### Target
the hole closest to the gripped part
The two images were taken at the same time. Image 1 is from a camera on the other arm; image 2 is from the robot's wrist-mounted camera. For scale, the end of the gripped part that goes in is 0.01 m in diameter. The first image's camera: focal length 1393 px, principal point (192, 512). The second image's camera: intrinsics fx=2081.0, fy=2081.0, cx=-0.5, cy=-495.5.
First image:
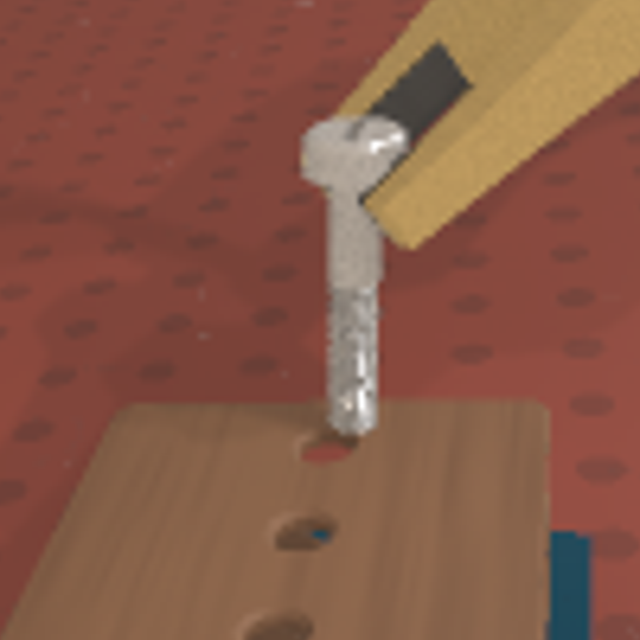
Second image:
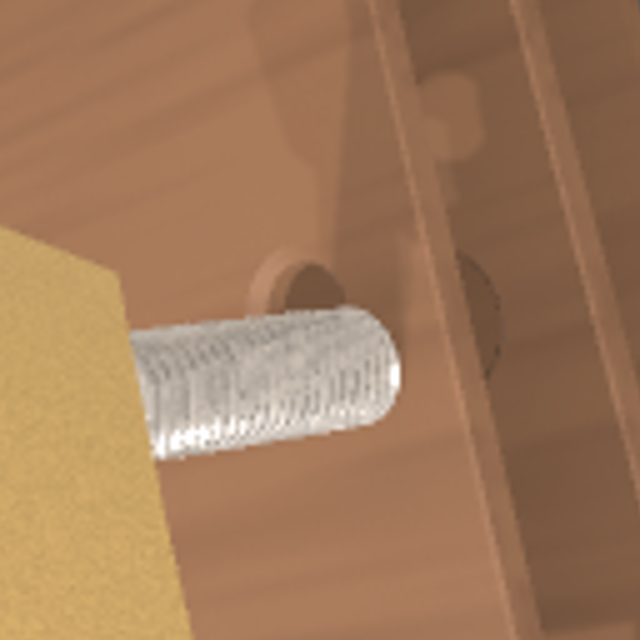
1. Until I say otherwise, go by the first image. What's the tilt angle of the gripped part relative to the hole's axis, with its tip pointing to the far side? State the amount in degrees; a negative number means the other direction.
-3
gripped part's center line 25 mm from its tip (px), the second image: (163, 392)
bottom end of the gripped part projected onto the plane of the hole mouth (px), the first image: (354, 425)
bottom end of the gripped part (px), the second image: (358, 365)
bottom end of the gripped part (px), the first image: (354, 423)
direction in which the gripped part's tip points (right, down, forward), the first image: [0.06, 0.85, 0.52]
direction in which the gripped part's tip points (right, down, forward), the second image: [0.75, 0.18, 0.64]
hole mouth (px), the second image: (296, 323)
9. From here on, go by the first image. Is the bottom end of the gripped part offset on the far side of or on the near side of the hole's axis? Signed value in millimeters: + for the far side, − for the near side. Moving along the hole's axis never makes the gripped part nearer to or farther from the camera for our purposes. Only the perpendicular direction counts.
6.2
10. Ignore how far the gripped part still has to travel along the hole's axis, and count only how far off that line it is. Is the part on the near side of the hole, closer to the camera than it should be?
No
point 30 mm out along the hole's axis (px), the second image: (40, 329)
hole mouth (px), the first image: (325, 444)
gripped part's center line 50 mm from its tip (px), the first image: (354, 189)
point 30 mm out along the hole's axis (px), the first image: (310, 314)
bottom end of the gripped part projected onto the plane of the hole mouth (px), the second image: (363, 365)
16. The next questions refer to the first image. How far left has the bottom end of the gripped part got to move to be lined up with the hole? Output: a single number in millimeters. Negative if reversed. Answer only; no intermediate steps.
6.3
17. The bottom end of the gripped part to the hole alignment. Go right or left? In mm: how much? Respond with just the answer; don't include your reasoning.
left, 6.3 mm
